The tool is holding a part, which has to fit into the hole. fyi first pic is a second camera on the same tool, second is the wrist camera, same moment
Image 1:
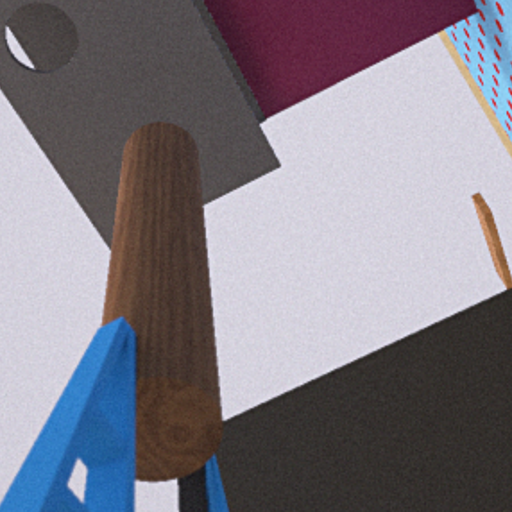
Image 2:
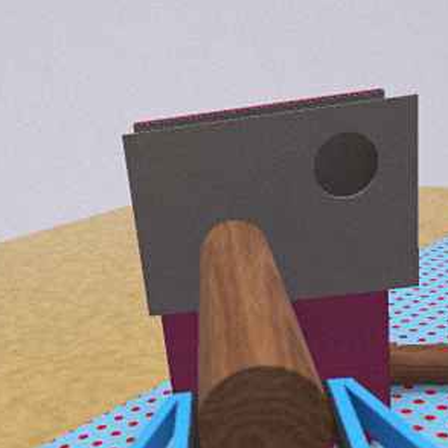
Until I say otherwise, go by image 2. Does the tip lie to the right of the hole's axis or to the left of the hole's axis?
left
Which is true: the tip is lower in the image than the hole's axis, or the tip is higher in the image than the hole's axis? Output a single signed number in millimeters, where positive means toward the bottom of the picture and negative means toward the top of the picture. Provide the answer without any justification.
23.0
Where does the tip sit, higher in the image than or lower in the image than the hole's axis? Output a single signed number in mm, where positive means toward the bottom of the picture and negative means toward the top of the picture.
23.0
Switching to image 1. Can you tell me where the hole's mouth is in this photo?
(41, 38)
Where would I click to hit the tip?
(161, 157)
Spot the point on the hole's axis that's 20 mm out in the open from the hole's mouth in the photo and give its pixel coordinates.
(30, 58)
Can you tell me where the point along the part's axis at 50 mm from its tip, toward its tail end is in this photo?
(159, 247)
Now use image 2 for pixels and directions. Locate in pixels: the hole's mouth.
(346, 165)
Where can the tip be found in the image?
(234, 254)
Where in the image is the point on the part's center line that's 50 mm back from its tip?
(243, 308)
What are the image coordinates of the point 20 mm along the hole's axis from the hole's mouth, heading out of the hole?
(359, 174)
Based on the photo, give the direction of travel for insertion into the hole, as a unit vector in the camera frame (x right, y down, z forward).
[0.05, -0.36, 0.93]
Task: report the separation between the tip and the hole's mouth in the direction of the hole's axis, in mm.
27.6 mm
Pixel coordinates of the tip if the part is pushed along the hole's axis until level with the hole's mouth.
(231, 234)
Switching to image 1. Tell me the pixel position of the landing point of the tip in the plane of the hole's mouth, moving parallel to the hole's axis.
(161, 121)
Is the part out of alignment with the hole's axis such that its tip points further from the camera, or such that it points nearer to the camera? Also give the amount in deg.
0°
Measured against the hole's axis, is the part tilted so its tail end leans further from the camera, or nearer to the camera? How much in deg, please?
0°
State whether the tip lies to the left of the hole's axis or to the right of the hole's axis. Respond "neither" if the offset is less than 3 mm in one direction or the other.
right
